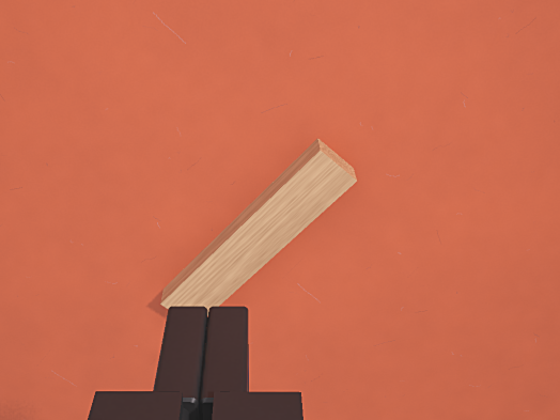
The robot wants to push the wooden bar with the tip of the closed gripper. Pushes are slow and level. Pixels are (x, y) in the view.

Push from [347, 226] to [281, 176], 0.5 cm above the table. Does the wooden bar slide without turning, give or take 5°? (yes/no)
no

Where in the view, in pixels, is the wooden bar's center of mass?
[252, 239]

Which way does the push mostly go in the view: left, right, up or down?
left
